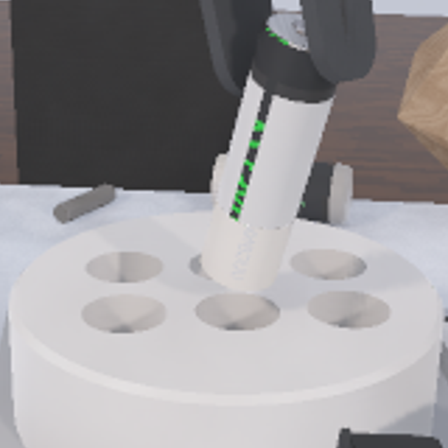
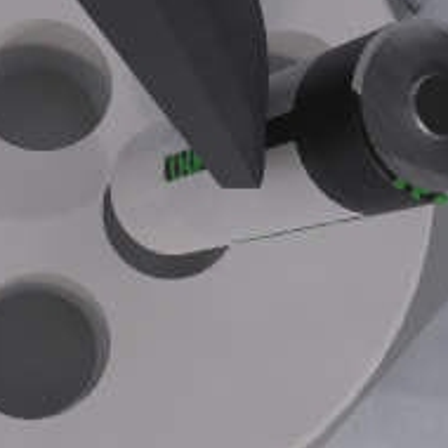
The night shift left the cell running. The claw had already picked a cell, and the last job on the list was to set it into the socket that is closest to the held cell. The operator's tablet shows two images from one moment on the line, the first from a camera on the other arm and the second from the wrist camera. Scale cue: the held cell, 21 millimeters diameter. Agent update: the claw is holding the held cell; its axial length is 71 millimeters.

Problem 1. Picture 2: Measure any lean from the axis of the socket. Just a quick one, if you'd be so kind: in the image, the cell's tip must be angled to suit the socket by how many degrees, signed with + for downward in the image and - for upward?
+2°

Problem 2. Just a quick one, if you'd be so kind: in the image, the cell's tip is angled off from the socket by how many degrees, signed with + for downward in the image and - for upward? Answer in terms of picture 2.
-2°

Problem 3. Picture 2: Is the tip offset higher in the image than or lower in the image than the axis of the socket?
Higher

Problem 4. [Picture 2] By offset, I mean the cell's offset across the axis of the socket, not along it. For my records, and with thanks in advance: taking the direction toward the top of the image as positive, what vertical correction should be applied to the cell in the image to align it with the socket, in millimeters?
-1.5 mm

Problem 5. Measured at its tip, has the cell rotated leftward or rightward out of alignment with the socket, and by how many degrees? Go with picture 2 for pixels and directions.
Leftward, 17°

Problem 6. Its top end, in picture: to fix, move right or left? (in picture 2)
left

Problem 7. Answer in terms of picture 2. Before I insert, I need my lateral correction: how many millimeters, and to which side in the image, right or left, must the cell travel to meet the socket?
1.6 mm, right

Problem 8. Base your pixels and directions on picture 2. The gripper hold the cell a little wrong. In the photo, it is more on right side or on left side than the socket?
Left side
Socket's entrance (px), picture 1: (237, 310)
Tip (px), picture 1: (238, 267)
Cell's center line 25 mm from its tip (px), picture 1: (260, 190)
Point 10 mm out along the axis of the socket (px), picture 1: (238, 277)
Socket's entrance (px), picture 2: (171, 210)
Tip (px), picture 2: (171, 189)
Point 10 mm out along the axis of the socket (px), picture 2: (179, 200)
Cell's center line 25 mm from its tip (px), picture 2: (244, 166)
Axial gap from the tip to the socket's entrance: 11.8 mm
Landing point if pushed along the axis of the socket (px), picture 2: (162, 201)
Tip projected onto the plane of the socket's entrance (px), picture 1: (237, 307)
